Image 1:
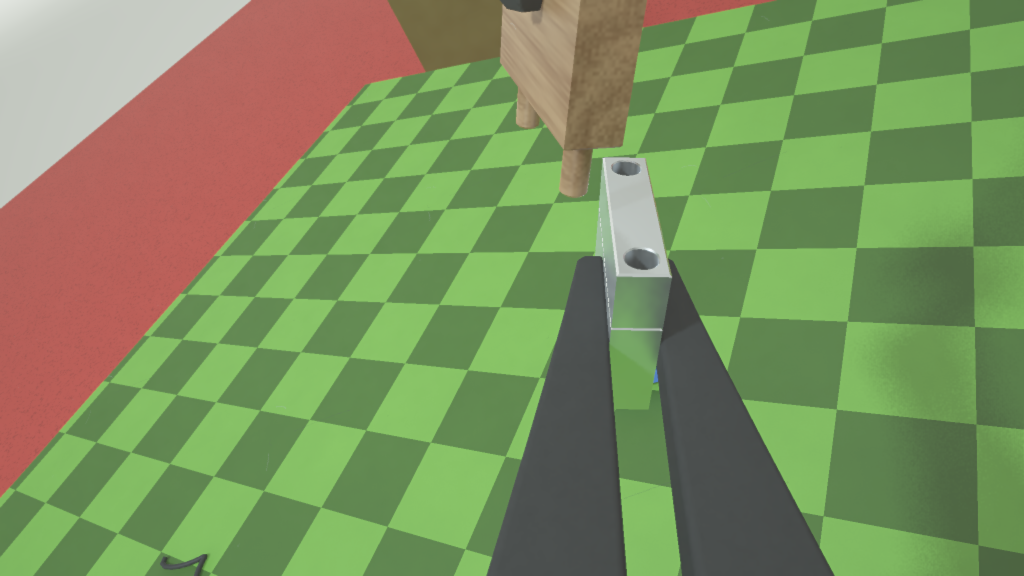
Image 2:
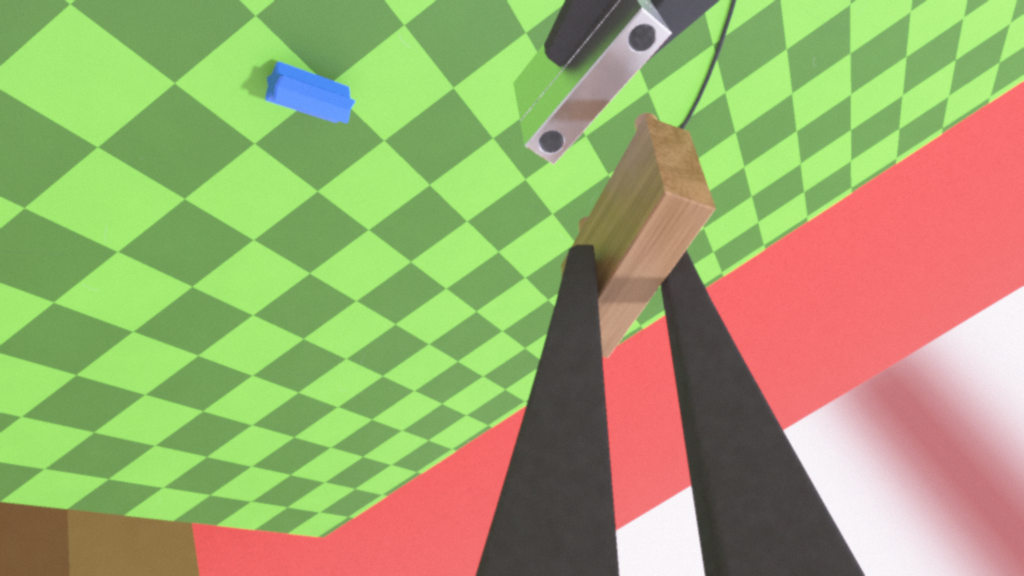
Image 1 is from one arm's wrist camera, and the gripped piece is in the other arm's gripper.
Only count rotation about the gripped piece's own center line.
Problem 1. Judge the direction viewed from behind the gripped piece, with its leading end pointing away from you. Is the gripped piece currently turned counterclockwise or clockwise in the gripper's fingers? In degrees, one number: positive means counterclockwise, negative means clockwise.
-23

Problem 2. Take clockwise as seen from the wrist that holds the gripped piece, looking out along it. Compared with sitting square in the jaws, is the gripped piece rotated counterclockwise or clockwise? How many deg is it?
23° clockwise

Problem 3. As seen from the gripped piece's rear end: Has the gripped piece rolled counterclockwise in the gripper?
no

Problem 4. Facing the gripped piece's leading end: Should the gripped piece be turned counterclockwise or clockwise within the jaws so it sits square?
clockwise

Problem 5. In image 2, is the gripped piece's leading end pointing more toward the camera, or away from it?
away
